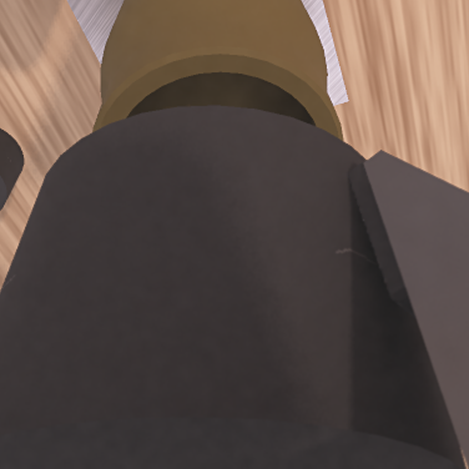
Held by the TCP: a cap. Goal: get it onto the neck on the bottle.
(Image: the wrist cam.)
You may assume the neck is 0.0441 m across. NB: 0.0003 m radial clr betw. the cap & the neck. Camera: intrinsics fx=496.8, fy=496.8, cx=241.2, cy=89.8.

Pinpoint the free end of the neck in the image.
(219, 165)
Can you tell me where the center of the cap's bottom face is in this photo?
(216, 232)
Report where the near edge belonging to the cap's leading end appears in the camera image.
(207, 103)
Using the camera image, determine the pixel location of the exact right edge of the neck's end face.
(339, 159)
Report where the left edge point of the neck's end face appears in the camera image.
(95, 171)
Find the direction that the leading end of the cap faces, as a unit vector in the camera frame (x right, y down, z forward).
[0.00, -0.64, 0.77]
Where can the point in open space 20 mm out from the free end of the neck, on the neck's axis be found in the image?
(223, 254)
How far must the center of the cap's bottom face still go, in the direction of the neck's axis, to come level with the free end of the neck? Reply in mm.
16.8 mm
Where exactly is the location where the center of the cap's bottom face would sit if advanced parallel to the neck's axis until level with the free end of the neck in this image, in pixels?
(213, 161)
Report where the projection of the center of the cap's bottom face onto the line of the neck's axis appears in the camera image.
(222, 237)
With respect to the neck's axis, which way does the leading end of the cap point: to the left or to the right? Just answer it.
Right
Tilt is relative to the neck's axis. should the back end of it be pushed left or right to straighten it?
right
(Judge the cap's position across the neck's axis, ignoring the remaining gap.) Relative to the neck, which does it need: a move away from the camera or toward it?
away
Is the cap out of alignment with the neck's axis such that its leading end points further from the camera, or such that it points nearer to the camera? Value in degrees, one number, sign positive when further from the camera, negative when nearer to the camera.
-11
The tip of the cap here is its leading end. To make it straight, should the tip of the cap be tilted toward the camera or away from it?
The tip should be tilted 11° away from the camera.
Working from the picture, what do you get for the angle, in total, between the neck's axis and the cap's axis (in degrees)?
12°
